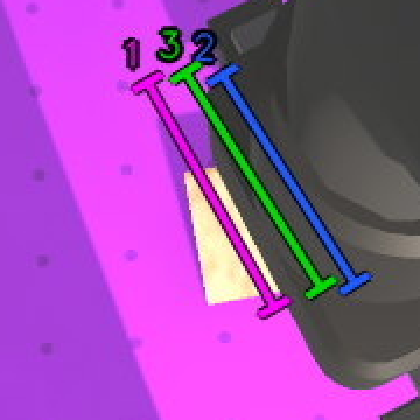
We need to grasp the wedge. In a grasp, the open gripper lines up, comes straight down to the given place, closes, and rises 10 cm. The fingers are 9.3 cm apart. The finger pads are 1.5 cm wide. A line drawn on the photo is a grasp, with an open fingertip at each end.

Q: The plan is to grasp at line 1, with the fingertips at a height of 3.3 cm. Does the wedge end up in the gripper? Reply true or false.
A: false
